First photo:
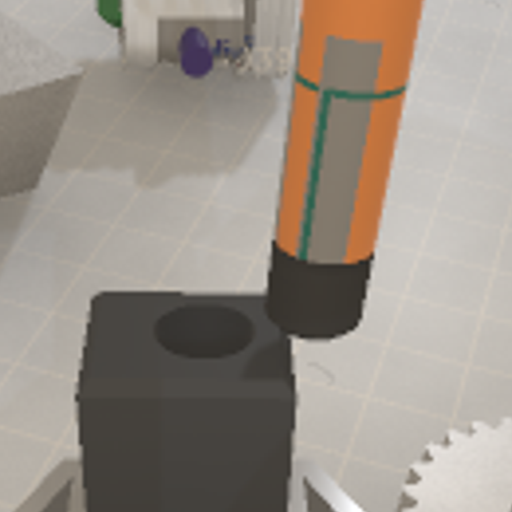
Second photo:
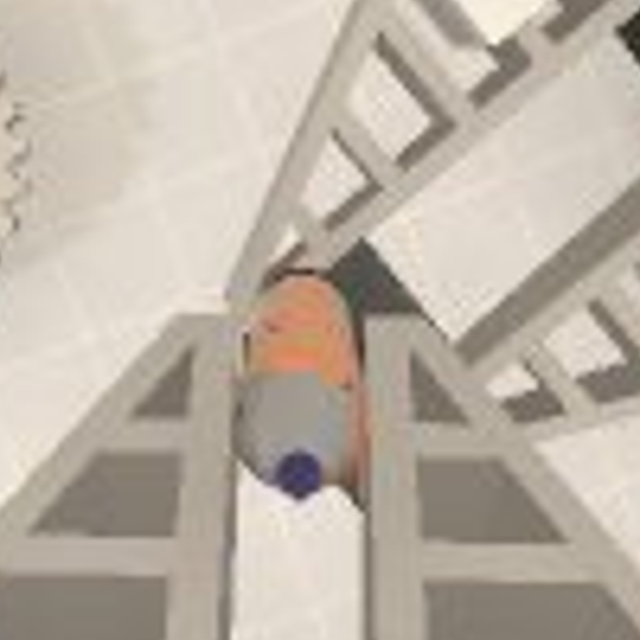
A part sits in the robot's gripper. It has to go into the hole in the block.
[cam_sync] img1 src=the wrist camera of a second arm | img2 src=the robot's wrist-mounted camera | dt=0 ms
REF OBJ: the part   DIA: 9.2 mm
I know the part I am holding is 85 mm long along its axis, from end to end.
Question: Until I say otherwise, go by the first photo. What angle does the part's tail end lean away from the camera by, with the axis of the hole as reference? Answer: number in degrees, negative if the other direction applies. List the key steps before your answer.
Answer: Leading end at x=311, y=319
20 mm back along its center line: x=344, y=110
If it were straight, that would be at x=330, y=108
The difference has a component of 1.1 px nearer to the camera
At about 4.56 px/mm, that's 1.1 / 4.56 = 0.2 mm
Its tail end leans asin(0.2 / 20) = 1° that way, so its leading end points further from the camera
Answer: -1
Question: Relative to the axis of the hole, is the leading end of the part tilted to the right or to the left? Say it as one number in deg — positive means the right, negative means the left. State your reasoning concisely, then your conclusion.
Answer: Leading end at x=311, y=319
20 mm back along its center line: x=344, y=110
If it were straight, that would be at x=330, y=108
The difference has a component of 14.2 px to the right
At about 12.2 px/mm, that's 14.2 / 12.2 = 1.2 mm
Its tail end leans asin(1.2 / 20) = 3° that way, so its leading end points to the left
Answer: -3
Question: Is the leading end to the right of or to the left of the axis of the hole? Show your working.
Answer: Leading end at x=311, y=319, hole at x=204, y=330
Gap along the axis ≈ 2.0 mm
Pushed straight in, it lands at x=309, y=337
Its miss has a component of 105.7 px to the right
Scale that way ≈ 10.31 px/mm
Offset = 105.7 / 10.31 = 10.3 mm
Answer: Right
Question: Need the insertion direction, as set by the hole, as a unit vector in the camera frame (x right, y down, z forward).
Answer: [0.00, 0.75, 0.67]
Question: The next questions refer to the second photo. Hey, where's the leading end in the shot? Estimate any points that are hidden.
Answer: x=302, y=310
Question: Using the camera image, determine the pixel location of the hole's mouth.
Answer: x=353, y=385
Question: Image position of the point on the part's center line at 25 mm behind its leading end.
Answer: x=301, y=343
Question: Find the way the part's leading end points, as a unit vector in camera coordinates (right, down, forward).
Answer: [-0.01, -0.16, 0.99]
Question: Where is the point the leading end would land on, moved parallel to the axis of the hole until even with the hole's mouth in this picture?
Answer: x=301, y=306
